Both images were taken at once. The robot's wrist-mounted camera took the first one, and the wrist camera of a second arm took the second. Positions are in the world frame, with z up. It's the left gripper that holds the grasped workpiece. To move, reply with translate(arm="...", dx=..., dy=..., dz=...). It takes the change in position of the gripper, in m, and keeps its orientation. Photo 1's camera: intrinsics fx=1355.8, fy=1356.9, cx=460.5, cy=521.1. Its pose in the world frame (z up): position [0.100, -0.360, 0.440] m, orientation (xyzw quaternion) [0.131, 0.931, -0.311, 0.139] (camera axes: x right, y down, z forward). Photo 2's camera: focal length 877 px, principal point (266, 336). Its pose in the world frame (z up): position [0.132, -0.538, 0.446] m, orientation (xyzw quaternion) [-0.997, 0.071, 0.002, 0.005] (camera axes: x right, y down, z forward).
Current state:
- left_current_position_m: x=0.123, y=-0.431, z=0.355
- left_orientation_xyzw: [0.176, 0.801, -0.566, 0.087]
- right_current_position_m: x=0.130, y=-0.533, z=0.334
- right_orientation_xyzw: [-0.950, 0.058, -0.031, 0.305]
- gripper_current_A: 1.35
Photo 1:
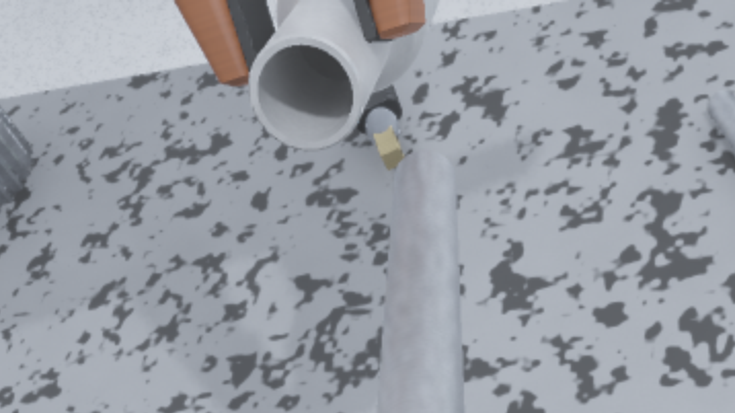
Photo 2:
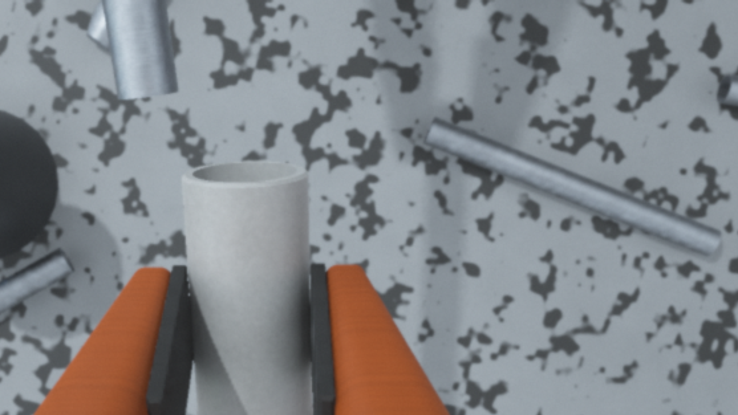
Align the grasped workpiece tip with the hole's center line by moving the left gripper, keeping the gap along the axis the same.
translate(arm="left", dx=0.012, dy=-0.006, dz=0.013)

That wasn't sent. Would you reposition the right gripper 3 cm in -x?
translate(arm="right", dx=-0.030, dy=0.000, dz=0.000)
